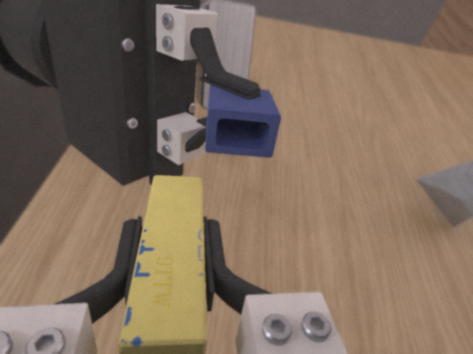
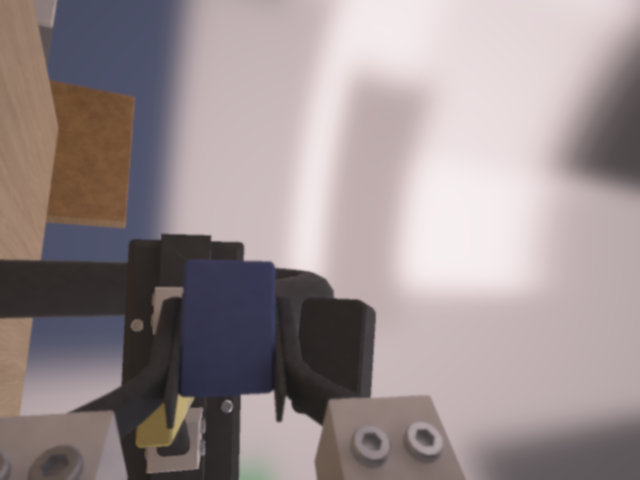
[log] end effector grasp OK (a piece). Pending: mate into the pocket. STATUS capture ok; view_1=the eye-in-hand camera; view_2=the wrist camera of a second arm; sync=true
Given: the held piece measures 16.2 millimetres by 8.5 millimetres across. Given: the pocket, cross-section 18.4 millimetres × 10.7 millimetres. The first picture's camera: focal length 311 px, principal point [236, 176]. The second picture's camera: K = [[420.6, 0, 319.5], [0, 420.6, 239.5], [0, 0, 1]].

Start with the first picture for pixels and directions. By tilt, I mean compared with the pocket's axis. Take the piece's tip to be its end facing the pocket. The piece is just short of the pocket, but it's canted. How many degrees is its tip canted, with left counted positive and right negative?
+3.2°
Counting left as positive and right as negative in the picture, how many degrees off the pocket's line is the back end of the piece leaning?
-3.2°
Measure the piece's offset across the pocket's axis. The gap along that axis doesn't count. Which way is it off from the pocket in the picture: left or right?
Left
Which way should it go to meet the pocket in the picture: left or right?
Right
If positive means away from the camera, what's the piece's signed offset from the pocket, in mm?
+16.2 mm
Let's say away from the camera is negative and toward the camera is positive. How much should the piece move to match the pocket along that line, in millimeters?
+16.2 mm
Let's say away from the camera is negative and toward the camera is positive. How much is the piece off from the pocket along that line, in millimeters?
-16.2 mm
